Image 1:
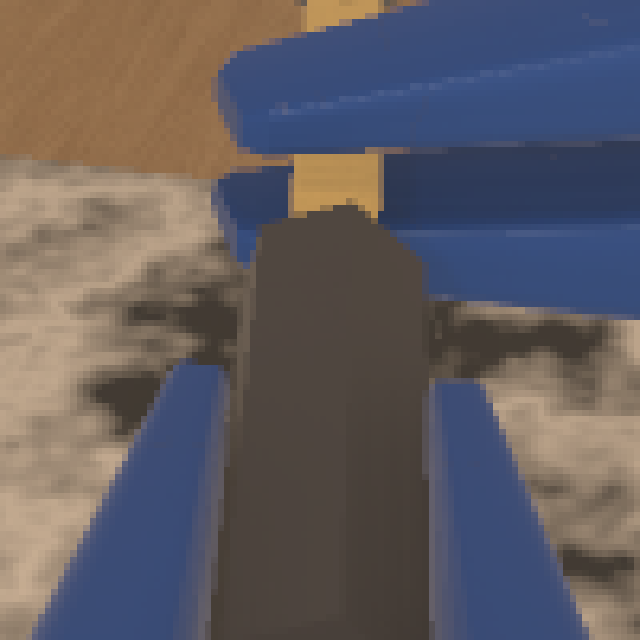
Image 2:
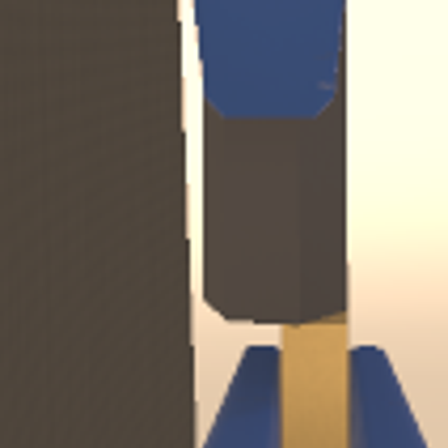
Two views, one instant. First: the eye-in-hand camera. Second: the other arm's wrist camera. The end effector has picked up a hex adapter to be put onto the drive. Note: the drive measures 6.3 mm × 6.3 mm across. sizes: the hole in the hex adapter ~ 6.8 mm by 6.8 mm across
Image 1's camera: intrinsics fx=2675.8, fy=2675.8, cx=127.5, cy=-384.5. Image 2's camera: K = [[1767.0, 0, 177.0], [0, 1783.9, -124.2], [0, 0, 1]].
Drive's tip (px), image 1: (334, 232)
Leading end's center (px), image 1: (332, 283)
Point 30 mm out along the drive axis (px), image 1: (324, 470)
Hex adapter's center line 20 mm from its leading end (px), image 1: (325, 438)
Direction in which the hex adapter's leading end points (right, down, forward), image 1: [0.09, -0.27, 0.96]
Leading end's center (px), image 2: (275, 308)
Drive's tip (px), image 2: (314, 316)
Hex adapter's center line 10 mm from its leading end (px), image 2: (274, 202)
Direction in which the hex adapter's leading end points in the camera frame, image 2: [0.01, 1.00, 0.01]
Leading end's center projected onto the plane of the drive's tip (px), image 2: (275, 315)
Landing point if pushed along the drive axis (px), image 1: (332, 278)

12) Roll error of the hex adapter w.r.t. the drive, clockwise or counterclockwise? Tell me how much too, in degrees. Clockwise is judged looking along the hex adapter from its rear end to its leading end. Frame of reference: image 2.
10.2° clockwise

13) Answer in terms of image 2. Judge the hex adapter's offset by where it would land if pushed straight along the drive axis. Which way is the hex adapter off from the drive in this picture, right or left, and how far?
Left, 3.8 mm

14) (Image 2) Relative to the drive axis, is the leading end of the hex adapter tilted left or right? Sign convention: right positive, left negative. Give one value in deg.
0.0
